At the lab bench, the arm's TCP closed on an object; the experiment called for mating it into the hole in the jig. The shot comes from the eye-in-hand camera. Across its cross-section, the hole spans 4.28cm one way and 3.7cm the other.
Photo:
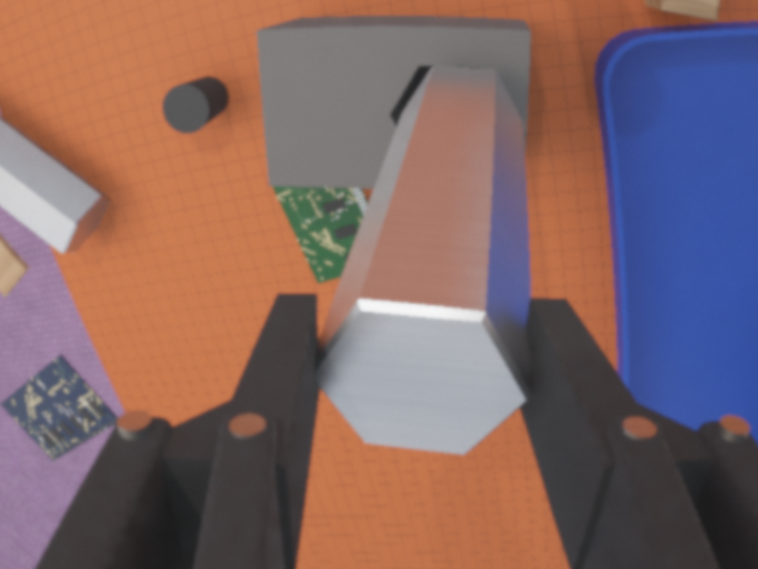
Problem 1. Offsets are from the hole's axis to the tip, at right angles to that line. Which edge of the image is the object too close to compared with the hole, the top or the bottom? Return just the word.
top
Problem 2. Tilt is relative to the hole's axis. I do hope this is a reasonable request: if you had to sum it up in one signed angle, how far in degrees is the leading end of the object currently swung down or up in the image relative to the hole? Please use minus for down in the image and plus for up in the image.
+9°
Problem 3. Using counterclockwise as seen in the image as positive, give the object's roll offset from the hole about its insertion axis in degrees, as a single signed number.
-2
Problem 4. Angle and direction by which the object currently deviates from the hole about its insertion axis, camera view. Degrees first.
2° clockwise
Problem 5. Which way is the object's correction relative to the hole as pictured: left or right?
Left
